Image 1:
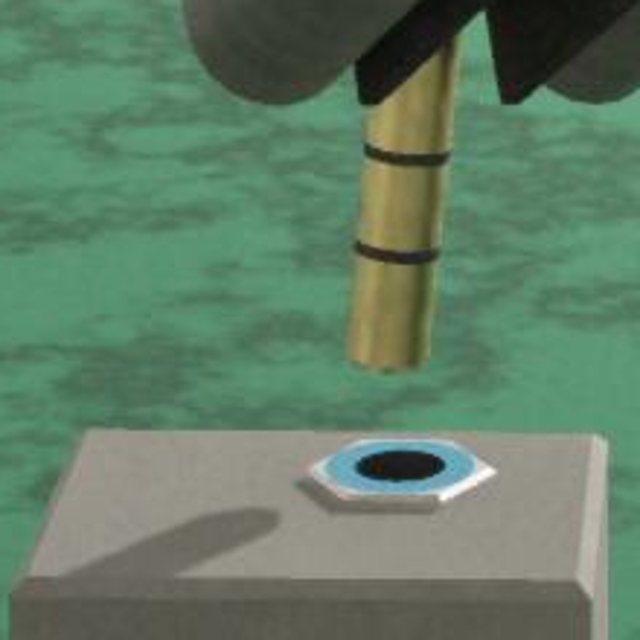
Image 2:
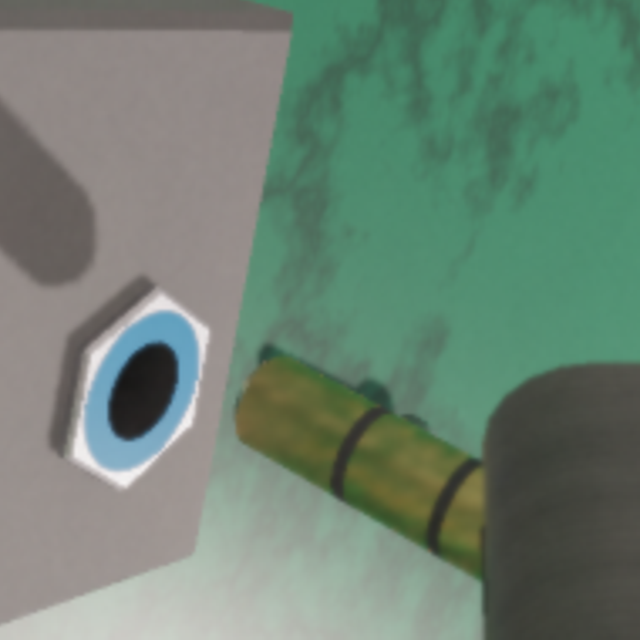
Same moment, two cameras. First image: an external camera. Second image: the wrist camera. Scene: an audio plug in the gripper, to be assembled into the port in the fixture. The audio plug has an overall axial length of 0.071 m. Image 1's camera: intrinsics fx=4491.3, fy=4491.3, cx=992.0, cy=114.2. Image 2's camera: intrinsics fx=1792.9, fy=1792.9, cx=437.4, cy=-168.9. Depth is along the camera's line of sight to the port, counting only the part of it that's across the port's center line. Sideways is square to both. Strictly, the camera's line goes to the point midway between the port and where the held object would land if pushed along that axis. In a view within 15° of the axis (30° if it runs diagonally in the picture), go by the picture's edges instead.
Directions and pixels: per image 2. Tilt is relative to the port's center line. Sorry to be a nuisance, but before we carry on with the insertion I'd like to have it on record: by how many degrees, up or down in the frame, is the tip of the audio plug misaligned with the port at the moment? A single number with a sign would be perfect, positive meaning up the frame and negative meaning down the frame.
+4°
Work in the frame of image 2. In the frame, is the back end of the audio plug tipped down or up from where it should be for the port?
down
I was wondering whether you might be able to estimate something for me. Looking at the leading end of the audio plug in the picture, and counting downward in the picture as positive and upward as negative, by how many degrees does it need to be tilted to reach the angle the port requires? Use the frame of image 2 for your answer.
+4°
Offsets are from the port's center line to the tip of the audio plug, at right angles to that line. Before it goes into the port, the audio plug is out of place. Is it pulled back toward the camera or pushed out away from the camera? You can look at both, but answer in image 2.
Pushed out
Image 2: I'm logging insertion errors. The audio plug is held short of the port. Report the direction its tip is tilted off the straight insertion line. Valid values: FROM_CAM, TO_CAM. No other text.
TO_CAM
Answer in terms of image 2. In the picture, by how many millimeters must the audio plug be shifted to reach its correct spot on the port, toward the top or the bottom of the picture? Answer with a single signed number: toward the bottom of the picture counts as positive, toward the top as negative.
+2.8 mm
